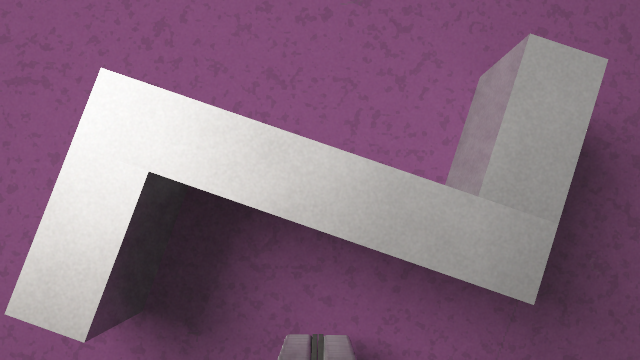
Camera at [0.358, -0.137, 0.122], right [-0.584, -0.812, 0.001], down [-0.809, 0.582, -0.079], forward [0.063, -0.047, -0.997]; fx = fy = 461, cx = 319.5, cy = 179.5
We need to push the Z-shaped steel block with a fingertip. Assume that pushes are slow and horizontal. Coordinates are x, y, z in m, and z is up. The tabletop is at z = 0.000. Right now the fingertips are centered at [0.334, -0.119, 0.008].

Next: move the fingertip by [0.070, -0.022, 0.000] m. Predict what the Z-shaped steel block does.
It slides, and turns clockwise by about 25° (seen from above).
